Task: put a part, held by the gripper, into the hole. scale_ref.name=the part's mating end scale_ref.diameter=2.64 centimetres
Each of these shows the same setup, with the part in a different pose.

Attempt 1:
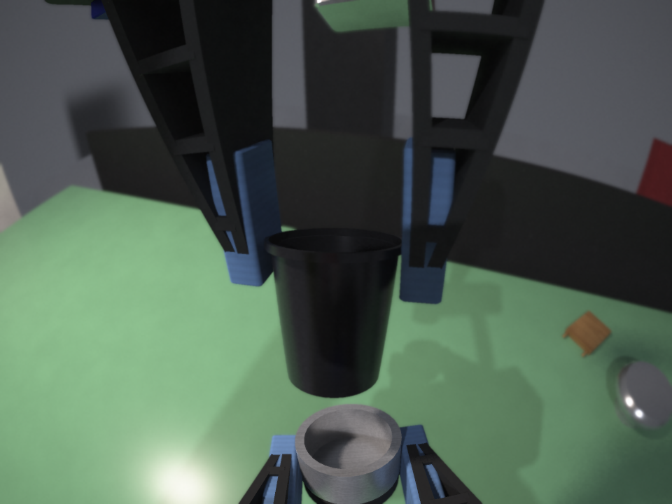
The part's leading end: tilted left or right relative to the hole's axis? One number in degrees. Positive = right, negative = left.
-4.9
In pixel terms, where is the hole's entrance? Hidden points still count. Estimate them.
x=348, y=436

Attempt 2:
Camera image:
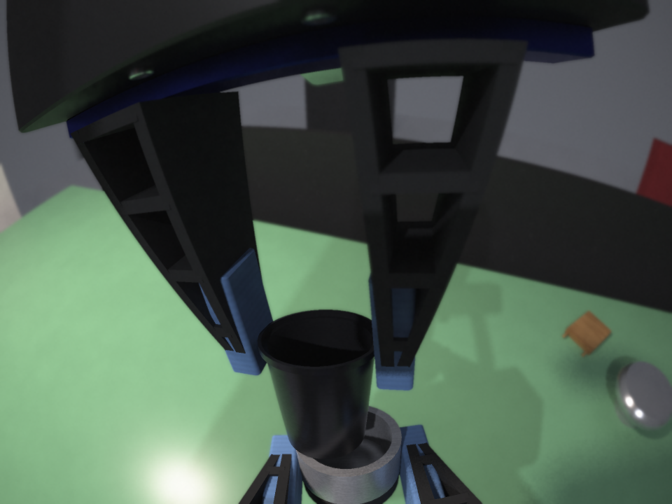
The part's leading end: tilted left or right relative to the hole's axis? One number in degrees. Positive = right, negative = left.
-1.8
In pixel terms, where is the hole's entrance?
x=348, y=436

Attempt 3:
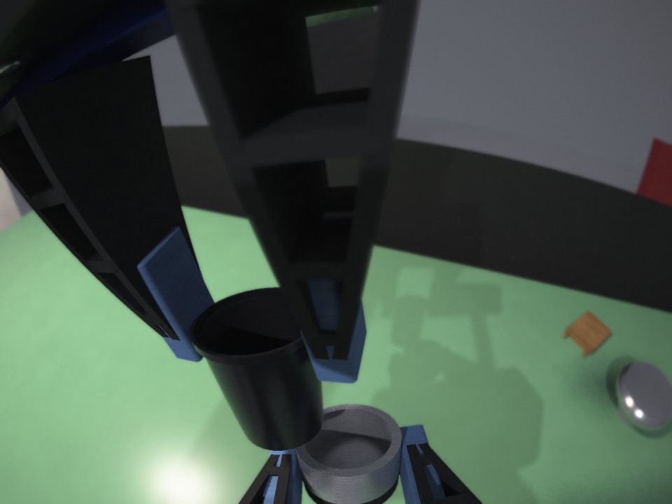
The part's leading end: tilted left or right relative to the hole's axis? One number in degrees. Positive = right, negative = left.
2.5
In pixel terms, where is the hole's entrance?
x=348, y=436

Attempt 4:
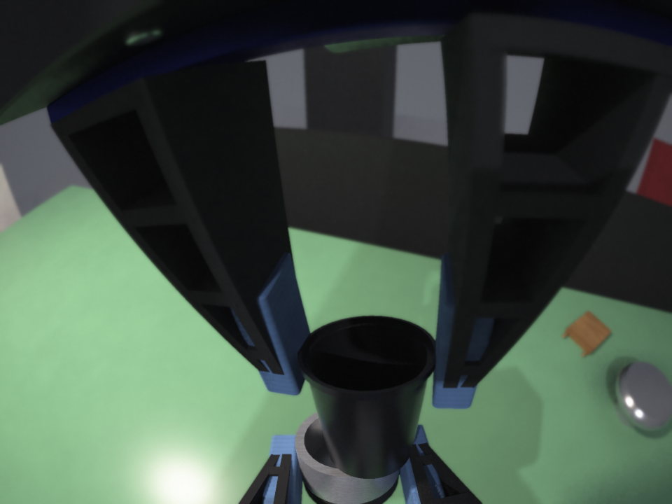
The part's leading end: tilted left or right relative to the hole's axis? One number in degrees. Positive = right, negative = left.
0.0
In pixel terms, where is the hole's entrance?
x=348, y=436

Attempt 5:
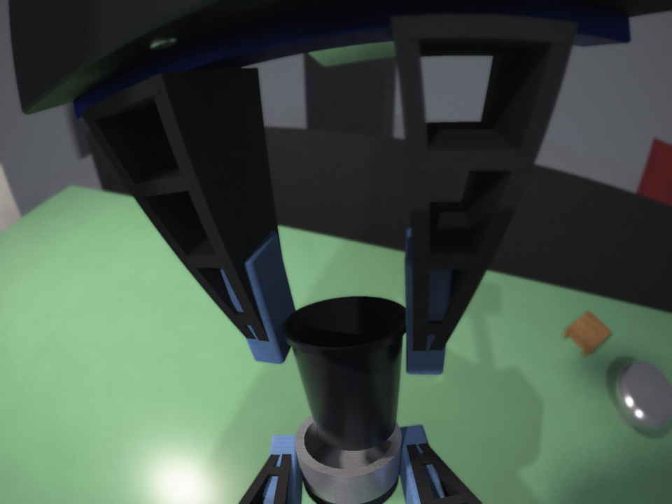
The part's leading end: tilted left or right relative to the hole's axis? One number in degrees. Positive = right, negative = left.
1.9
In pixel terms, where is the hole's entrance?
x=348, y=436

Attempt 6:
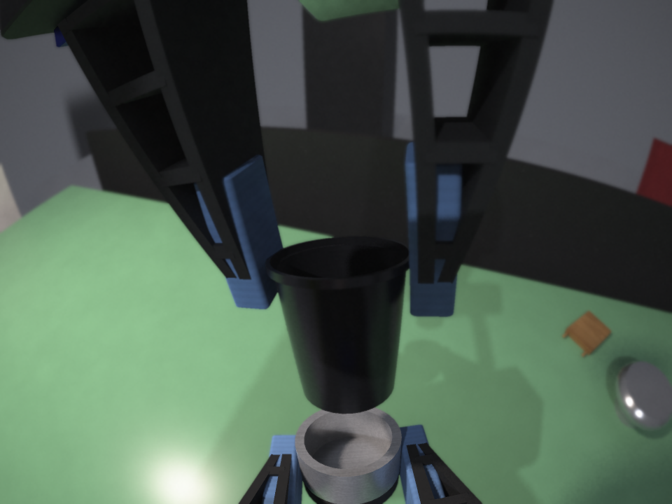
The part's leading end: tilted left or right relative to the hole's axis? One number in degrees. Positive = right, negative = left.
0.2
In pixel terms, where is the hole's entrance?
x=348, y=436

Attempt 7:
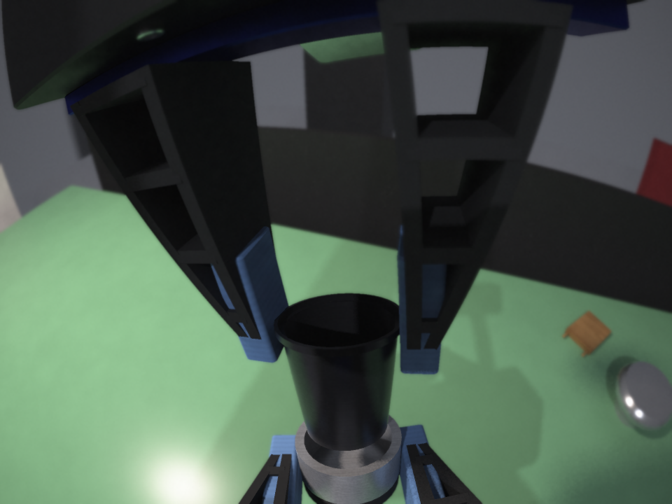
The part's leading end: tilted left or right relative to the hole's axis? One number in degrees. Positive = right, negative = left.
0.0
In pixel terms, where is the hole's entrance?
x=348, y=436

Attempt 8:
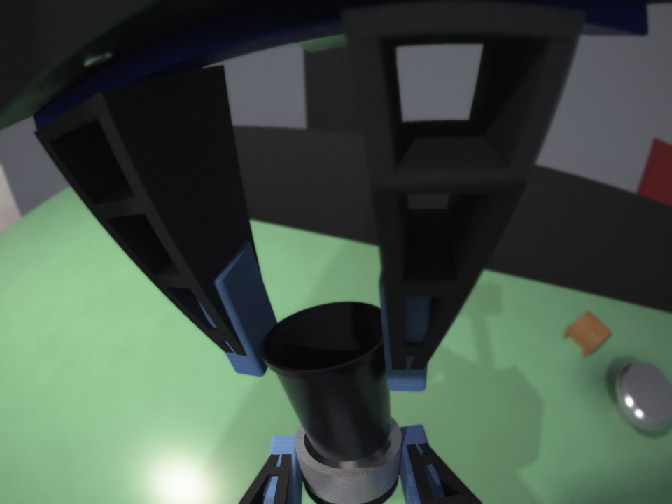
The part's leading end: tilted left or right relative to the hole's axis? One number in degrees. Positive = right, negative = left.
7.3
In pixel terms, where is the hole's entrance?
x=348, y=436
